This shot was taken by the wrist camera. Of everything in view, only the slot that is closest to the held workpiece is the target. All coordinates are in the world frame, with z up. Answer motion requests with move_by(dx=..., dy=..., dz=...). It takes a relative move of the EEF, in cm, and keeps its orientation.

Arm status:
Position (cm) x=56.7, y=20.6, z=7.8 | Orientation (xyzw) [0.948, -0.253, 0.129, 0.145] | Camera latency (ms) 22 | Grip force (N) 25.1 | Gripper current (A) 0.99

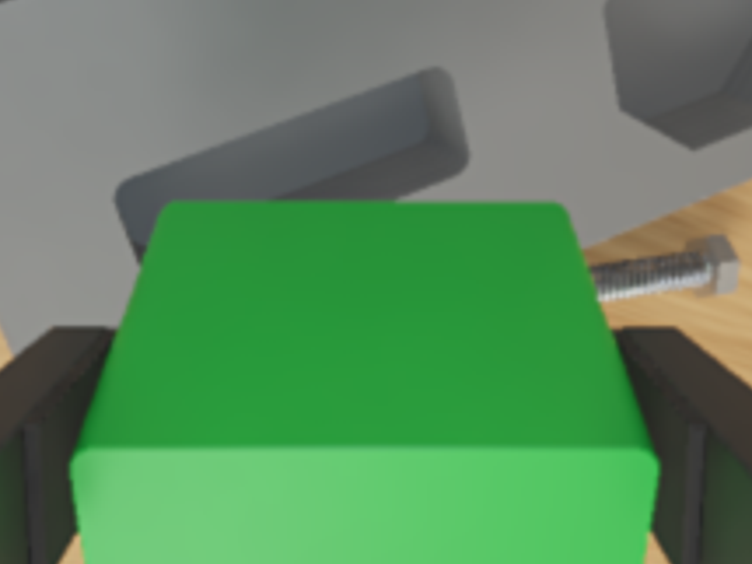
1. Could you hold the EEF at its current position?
move_by(dx=0.0, dy=0.0, dz=0.0)
